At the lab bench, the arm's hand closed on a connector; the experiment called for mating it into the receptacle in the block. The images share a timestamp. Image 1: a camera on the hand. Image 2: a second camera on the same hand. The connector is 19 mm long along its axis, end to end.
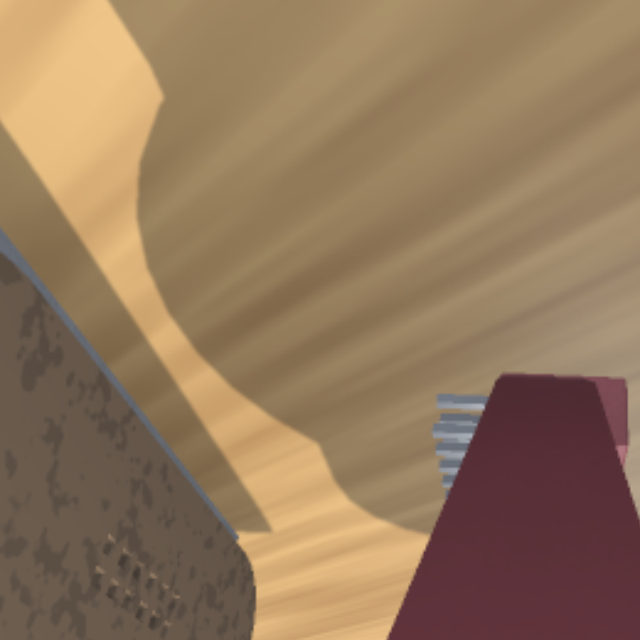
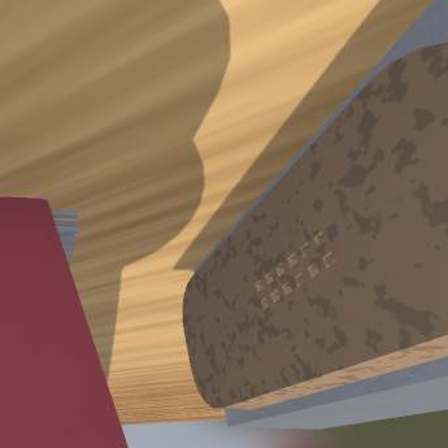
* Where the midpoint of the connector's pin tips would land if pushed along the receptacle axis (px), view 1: (122, 446)
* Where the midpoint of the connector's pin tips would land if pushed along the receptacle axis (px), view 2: (234, 251)
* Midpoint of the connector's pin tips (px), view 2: (72, 245)

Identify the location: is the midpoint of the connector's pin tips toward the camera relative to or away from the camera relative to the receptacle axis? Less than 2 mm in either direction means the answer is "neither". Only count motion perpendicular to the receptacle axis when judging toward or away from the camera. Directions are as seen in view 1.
Toward
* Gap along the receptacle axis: 34.4 mm

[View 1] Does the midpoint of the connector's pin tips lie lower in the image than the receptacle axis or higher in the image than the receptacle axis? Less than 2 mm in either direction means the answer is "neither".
Higher

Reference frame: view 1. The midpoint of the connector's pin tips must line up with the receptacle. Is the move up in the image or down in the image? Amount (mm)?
Down, 15.8 mm
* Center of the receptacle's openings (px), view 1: (139, 591)
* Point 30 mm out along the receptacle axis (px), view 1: (404, 600)
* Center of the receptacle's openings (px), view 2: (289, 275)
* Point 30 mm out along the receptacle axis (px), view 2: (111, 268)
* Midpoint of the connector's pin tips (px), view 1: (443, 459)
